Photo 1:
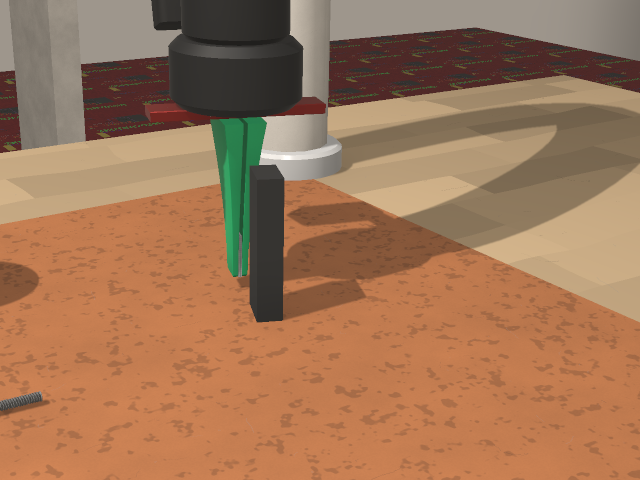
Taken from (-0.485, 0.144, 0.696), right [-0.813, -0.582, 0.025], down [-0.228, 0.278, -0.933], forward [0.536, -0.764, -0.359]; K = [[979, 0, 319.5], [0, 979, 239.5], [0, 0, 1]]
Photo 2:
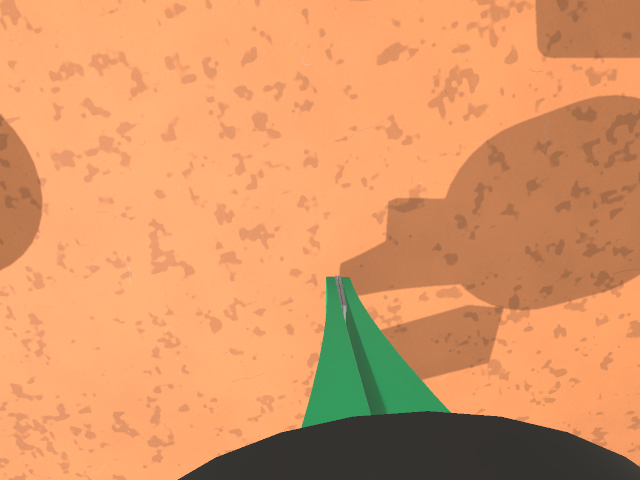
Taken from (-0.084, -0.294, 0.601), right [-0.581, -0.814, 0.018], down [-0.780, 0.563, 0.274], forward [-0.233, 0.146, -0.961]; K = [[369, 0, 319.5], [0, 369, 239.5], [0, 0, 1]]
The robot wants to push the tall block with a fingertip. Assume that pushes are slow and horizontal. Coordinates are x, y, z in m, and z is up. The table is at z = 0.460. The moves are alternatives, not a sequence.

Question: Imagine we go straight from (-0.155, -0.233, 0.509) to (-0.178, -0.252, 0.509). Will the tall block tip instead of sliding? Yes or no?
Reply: Yes

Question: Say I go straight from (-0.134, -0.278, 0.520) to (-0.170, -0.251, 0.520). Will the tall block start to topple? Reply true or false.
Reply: true
